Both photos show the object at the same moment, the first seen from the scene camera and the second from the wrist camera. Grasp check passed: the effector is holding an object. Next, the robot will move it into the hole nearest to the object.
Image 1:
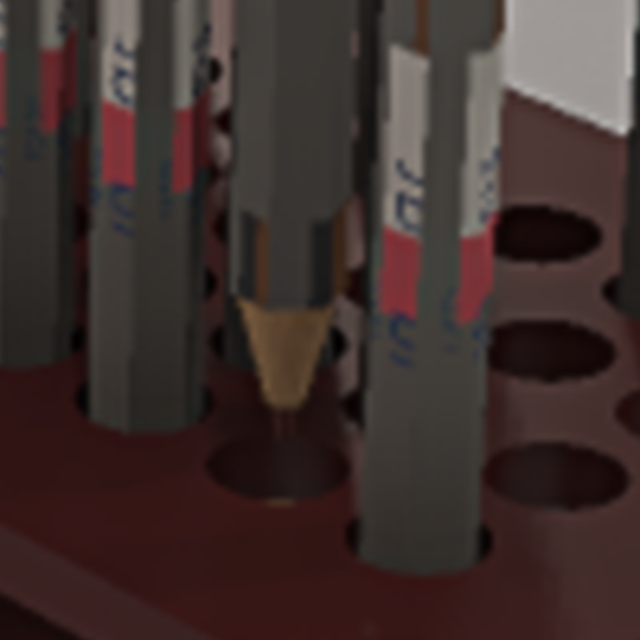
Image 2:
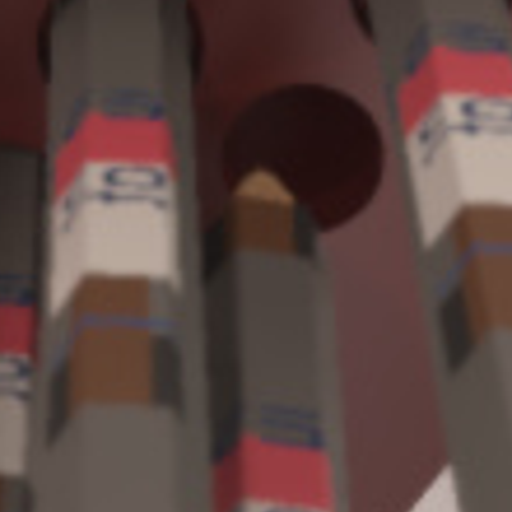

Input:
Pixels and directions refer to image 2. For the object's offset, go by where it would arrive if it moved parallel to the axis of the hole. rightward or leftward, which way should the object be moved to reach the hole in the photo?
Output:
rightward

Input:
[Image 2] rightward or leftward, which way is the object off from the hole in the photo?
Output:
leftward
